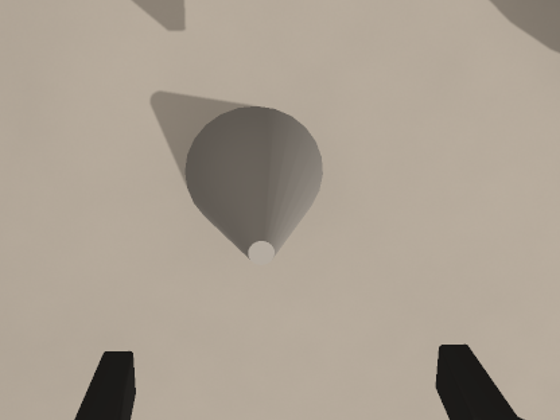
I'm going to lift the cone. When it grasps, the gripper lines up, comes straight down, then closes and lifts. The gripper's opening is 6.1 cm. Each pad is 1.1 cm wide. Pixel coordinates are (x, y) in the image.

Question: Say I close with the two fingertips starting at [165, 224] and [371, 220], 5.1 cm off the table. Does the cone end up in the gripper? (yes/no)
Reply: yes
